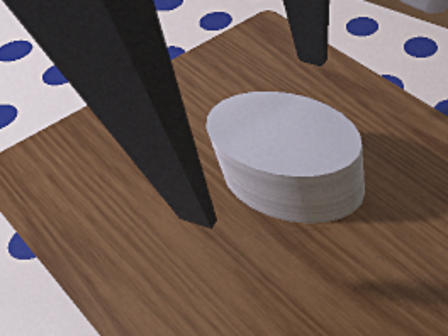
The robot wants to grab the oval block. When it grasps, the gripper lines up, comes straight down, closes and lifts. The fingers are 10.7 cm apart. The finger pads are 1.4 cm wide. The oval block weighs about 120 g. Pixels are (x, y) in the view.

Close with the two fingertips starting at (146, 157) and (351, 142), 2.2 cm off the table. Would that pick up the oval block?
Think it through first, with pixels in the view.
Way in: a finger hits the oval block at (356, 129).
Answer: No.
